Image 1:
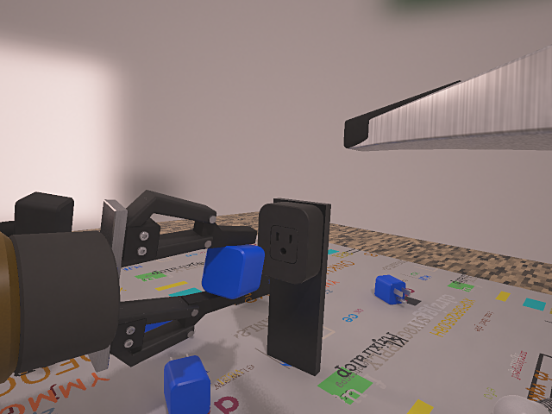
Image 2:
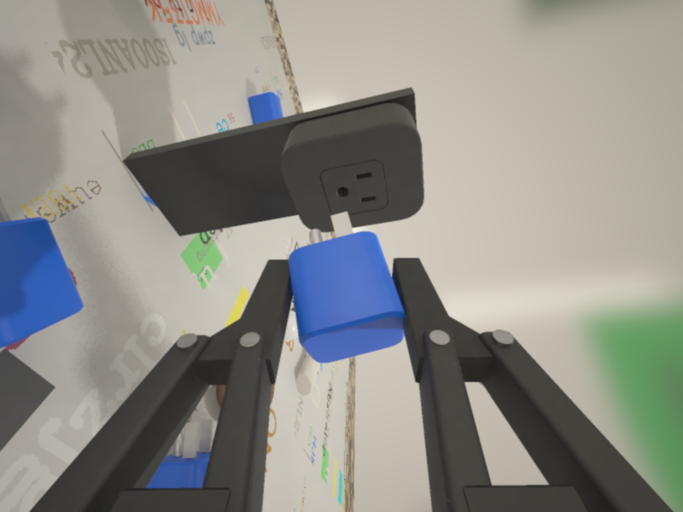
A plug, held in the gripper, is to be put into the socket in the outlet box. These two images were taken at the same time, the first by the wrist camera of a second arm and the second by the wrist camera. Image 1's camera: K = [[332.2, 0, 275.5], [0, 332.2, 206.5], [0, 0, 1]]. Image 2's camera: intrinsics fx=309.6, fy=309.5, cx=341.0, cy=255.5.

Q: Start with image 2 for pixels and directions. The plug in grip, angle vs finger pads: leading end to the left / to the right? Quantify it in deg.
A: 11° left
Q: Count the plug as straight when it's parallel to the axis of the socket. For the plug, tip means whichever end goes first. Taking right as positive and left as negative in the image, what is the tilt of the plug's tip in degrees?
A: -13°
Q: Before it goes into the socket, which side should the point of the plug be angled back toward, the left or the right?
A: It should be angled back toward the right.
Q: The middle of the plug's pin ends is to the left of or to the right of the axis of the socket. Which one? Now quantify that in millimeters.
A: 10.8 mm left
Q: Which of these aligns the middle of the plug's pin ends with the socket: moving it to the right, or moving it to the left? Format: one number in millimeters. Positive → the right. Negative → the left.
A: 10.8
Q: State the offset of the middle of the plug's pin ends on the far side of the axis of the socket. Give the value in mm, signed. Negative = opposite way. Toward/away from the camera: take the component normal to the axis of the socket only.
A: -2.0
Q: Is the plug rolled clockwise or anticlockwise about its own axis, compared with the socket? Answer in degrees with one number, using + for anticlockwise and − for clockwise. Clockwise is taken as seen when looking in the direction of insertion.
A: -3
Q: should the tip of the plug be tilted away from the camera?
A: yes
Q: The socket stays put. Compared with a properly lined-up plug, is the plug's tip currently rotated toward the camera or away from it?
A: The tip is rotated 10° toward the camera.
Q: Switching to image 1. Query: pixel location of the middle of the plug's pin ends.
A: (254, 263)
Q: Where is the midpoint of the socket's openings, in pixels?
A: (283, 244)
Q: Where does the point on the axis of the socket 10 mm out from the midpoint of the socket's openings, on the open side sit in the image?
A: (276, 246)
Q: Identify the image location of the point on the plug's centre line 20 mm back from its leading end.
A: (242, 266)
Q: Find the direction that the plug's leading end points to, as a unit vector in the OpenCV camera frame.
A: [0.36, 0.07, 0.93]
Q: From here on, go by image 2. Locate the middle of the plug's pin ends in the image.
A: (329, 228)
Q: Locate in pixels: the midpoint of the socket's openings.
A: (355, 190)
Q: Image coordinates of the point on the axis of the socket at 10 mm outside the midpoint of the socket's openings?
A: (355, 202)
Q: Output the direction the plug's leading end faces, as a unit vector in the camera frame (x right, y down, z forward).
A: [-0.20, -0.79, 0.58]
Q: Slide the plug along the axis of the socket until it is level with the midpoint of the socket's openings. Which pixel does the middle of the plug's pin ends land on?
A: (332, 186)
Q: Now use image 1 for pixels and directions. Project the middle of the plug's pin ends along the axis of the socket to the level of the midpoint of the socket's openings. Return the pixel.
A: (278, 255)
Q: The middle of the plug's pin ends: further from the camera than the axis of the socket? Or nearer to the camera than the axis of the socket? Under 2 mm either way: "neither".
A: further
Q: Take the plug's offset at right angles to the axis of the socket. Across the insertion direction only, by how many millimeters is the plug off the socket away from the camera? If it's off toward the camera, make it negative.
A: +8.3 mm
